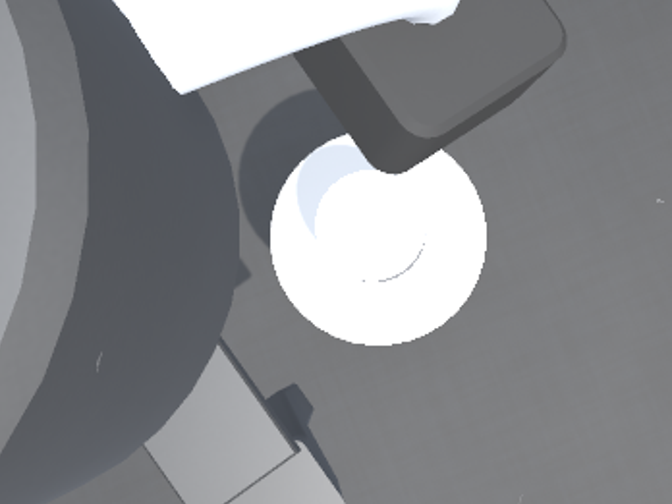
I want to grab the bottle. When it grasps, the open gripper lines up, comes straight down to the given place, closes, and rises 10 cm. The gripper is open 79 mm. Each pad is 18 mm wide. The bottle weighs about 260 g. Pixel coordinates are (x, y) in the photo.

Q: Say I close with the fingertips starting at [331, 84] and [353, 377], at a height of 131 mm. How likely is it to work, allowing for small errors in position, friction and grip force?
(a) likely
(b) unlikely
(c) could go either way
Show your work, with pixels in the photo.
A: Way in: clear.
The fingers overlap it by 19 mm from their tips.
Width at the pads: 27 mm
Once gripped, the pads press on it about 5° from head-on.
Weight: about 260 g
Center of mass: [383, 245], 8 mm horizontally from the middle of where it's gripped
The pads can hold that.
Answer: a
